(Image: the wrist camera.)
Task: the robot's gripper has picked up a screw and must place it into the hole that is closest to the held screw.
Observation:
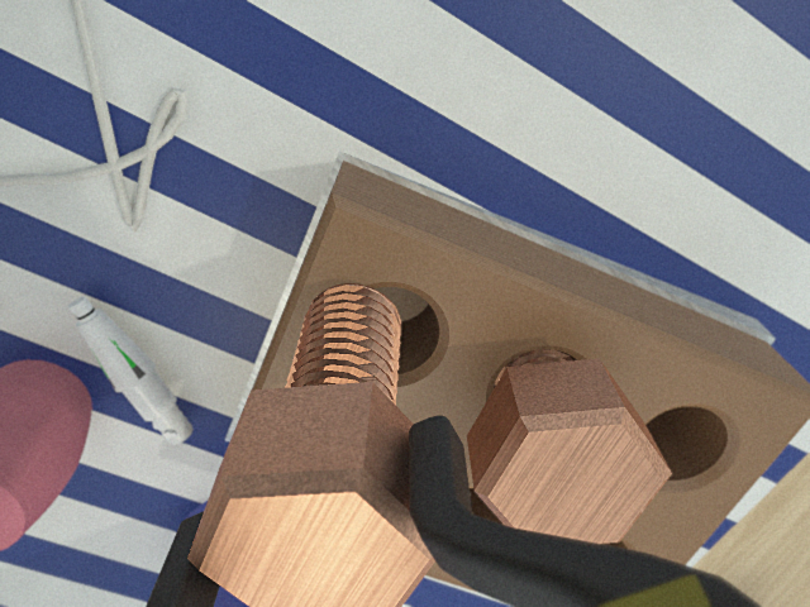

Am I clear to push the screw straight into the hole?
No. Swing the screw's rear end 7° toward the viewer, pivoting on its tip. Shift the screw 7.8 mm to the right and 3.4 mm away from the viewer. Then slide it straight in.
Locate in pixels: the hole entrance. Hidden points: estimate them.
(389, 336)
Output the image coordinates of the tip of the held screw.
(353, 321)
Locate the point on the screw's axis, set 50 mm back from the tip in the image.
(320, 516)
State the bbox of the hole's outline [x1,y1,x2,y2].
[338, 290, 439, 379]
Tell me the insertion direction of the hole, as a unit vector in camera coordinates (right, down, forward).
[0.00, -0.43, 0.90]
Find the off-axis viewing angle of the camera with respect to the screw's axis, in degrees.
35°
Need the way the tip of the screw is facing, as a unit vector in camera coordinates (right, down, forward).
[0.03, -0.54, 0.84]
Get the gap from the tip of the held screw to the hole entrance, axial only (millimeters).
1.3 mm
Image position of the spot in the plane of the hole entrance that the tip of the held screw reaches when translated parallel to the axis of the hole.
(353, 318)
